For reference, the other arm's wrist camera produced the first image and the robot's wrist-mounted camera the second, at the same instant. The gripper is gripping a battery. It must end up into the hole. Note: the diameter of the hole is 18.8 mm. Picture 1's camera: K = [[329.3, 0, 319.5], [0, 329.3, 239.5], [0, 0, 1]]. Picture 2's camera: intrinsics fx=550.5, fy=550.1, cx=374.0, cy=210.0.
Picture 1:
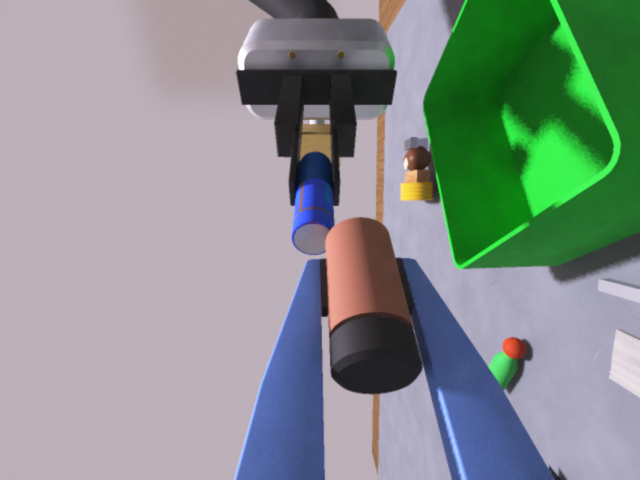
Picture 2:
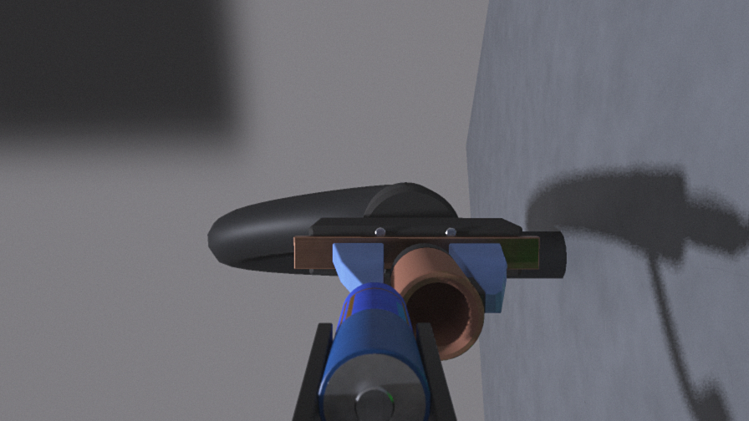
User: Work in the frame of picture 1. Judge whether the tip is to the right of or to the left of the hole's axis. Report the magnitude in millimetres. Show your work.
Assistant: Tip at (313, 239), hole at (357, 241)
Gap along the axis ≈ 2.9 mm
Pushed straight in, it lands at (313, 244)
Its miss has a component of 44.2 px left
Scale that way ≈ 2.44 px/mm
Offset = 44.2 / 2.44 = 18.1 mm
Answer: left, 18.1 mm

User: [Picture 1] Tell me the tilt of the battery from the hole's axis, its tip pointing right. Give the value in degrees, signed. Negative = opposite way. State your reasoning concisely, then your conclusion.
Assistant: Tip at (313, 239)
50 mm back along its center line: (315, 179)
If it were straight, that would be at (313, 175)
The difference has a component of 1.1 px right
At about 1.88 px/mm, that's 1.1 / 1.88 = 0.6 mm
Its tail end leans asin(0.6 / 50) = 1° that way, so its tip points left
Answer: -1

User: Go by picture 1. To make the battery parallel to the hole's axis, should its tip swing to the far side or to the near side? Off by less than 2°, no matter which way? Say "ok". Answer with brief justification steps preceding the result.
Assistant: Tip at (313, 239)
50 mm back along its center line: (315, 179)
If it were straight, that would be at (313, 175)
The difference has a component of 4.1 px to the far side
At about 1.63 px/mm, that's 4.1 / 1.63 = 2.5 mm
Its tail end leans asin(2.5 / 50) = 3° that way, so its tip points to the near side
Answer: far side
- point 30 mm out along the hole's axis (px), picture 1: (351, 198)
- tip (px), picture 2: (374, 314)
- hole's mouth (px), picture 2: (438, 316)
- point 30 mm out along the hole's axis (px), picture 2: (451, 352)
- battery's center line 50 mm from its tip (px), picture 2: (374, 373)
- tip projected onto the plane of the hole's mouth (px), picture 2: (374, 311)
